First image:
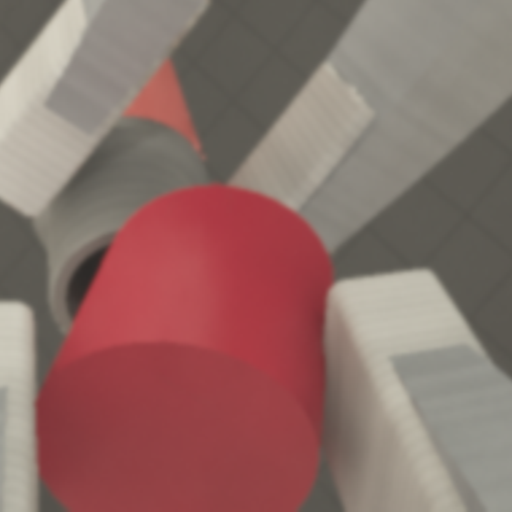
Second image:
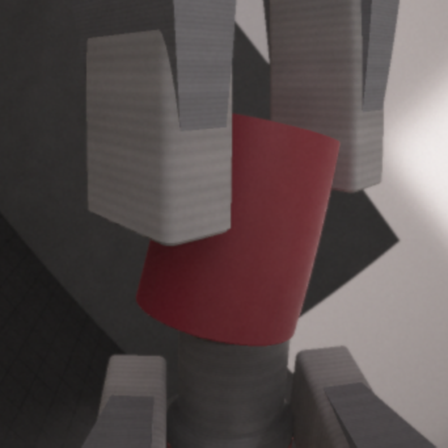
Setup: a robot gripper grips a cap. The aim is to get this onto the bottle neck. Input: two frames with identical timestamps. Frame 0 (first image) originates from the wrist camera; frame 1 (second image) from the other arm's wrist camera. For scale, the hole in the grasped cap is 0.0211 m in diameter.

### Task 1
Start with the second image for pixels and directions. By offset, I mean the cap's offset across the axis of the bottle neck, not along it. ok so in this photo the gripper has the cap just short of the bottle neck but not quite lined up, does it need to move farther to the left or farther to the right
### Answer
farther to the right

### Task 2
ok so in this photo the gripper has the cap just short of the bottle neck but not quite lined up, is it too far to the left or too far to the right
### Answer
too far to the left

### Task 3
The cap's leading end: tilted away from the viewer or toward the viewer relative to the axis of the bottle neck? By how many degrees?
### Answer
toward, 10.8°

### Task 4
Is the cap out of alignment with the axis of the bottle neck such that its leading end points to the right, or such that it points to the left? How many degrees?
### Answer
left, 12.3°

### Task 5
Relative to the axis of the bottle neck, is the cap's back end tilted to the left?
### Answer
no

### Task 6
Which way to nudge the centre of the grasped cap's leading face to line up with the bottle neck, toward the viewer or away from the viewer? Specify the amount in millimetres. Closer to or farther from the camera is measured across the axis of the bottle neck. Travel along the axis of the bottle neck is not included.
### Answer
away, 9.0 mm

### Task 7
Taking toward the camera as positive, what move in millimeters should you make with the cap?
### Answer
-9.0 mm

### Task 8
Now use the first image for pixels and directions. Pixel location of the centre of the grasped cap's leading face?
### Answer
(218, 282)

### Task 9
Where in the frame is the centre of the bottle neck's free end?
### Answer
(135, 296)

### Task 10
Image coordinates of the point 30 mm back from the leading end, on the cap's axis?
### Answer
(170, 454)

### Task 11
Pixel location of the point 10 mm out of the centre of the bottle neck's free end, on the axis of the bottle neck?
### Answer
(143, 345)

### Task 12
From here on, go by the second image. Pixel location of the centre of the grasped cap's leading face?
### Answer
(214, 316)

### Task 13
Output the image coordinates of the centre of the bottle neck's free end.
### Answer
(235, 316)

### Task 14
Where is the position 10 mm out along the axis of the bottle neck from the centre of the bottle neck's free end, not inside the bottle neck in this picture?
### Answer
(237, 263)

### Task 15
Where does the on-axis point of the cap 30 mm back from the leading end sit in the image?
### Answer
(260, 128)

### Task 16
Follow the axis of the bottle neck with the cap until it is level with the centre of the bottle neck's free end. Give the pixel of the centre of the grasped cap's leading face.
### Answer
(214, 340)

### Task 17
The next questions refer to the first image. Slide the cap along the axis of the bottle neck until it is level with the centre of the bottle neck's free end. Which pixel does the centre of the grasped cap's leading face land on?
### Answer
(212, 261)
